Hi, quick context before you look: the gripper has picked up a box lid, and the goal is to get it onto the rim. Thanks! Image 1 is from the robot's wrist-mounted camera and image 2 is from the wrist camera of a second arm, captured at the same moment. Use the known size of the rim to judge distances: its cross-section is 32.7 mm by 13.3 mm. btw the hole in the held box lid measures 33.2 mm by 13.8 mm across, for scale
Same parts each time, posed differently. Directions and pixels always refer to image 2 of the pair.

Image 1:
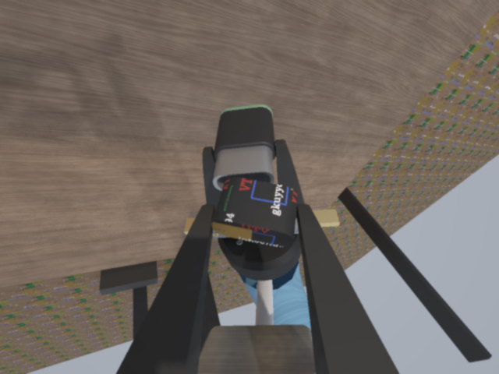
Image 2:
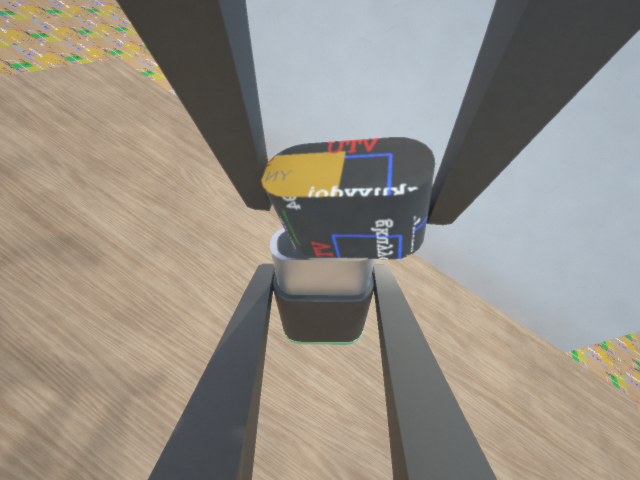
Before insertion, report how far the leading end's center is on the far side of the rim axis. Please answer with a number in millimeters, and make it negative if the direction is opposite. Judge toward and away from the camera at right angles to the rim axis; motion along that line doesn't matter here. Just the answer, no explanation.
-0.4
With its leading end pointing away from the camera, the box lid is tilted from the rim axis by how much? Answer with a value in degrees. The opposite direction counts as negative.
5
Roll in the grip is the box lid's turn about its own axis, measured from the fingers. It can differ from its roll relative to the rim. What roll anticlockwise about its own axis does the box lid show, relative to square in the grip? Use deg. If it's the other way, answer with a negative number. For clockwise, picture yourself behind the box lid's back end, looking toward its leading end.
-3
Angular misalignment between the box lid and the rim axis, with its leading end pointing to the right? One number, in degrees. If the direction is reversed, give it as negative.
11
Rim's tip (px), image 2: (323, 242)

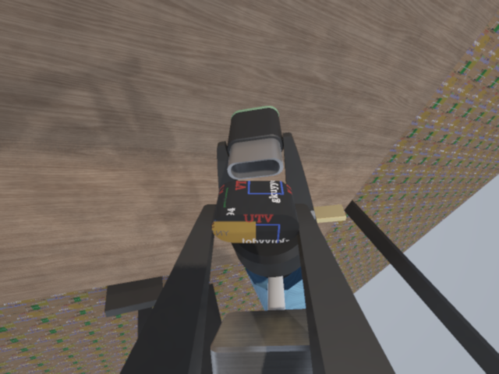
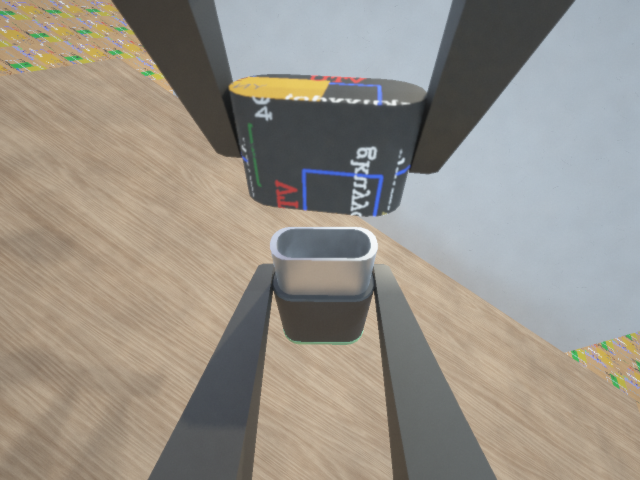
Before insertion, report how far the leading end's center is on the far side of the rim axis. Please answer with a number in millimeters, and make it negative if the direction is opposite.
0.0
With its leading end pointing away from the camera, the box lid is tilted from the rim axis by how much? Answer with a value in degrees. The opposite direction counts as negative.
-7
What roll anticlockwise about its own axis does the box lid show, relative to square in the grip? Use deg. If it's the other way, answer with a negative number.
0
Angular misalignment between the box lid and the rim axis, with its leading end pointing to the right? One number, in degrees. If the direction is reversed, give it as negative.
-1
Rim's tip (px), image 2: (323, 242)

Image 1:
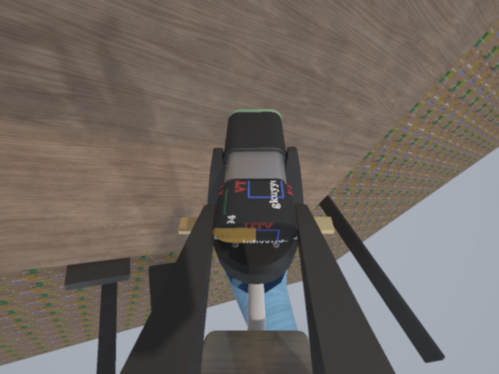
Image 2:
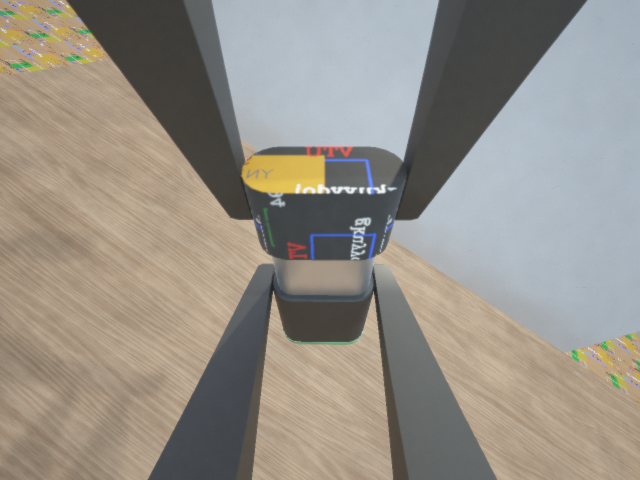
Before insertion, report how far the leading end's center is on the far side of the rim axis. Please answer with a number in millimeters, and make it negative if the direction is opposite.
0.0
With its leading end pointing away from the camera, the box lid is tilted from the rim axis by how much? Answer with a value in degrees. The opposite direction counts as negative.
0
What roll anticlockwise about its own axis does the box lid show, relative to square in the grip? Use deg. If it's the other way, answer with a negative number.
0
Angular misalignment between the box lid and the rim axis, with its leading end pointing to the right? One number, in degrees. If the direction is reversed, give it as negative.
0
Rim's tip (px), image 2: (323, 242)
